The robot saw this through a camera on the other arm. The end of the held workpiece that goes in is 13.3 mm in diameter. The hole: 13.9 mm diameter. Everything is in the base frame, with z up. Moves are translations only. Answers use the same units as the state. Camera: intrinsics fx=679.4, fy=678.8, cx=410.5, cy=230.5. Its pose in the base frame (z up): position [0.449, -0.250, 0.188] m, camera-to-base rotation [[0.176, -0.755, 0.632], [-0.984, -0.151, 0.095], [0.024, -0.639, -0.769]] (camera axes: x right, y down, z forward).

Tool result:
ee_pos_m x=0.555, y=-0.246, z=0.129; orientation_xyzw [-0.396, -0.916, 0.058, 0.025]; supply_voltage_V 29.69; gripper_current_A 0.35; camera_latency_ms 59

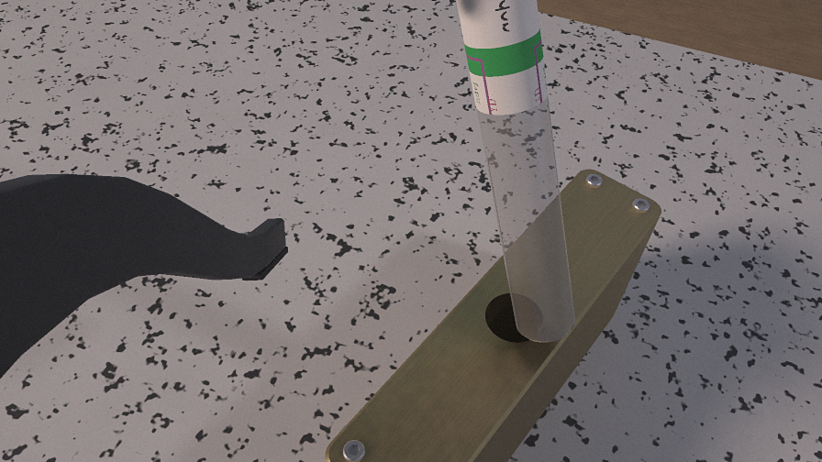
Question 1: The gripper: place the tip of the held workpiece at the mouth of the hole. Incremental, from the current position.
x=0.004, y=0.007, z=-0.005

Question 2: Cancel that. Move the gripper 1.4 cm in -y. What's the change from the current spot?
x=0.000, y=-0.014, z=0.000
